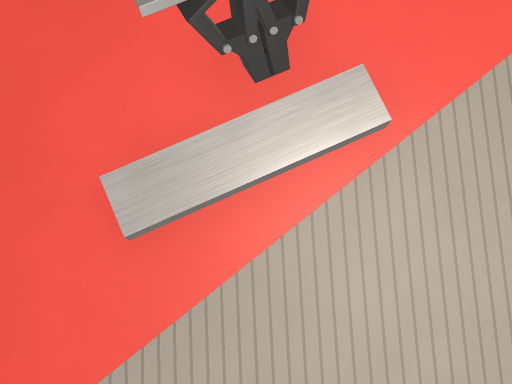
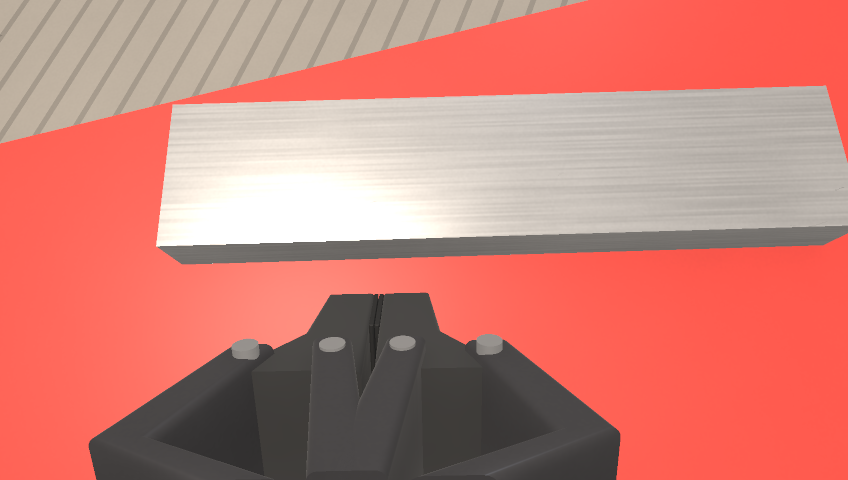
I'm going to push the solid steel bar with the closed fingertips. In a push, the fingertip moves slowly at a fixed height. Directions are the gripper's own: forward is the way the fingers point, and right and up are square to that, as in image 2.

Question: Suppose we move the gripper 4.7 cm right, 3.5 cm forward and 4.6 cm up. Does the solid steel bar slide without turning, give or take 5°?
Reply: Yes.
